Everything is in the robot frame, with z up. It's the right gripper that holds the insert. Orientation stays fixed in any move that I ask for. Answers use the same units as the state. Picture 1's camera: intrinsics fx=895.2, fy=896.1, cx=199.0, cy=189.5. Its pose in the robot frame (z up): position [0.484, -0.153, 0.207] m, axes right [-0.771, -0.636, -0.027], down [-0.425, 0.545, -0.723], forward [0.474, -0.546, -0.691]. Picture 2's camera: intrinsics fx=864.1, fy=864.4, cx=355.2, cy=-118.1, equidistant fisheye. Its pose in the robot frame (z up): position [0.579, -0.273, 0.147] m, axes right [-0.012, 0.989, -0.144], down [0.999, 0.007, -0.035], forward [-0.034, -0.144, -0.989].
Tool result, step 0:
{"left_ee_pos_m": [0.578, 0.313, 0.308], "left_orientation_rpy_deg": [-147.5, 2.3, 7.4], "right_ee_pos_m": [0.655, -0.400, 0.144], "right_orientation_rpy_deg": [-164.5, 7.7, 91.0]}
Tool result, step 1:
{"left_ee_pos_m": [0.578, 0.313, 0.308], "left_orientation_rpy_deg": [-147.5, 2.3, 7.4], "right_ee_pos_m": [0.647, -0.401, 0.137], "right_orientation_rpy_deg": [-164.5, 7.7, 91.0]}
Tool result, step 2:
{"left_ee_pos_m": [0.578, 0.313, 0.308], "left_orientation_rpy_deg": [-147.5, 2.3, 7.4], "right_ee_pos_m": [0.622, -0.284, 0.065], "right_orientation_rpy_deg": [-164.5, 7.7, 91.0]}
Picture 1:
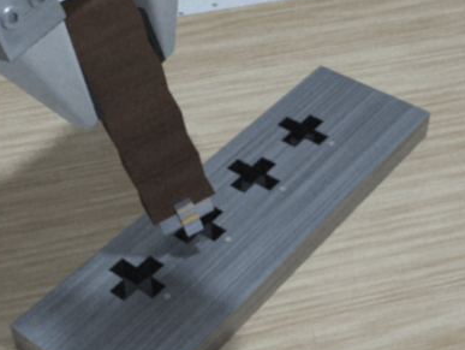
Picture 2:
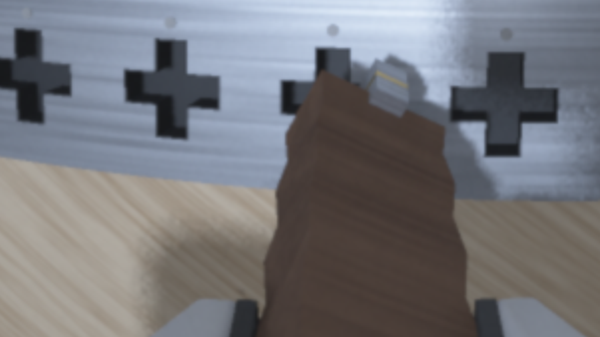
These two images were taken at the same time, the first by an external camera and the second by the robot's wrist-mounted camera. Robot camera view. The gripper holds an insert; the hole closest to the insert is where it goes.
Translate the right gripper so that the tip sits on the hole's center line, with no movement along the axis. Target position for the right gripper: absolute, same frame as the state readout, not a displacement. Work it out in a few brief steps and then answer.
Now at [0.622, -0.284, 0.065]
Move by [0.001, -0.006, 0.000]
x: 0.622 + 0.001 = 0.623
y: -0.284 - 0.006 = -0.290
z: 0.065 + 0.000 = 0.065
Answer: [0.623, -0.290, 0.065]

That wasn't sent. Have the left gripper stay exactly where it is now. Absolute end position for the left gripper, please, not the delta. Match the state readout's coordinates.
[0.578, 0.313, 0.308]
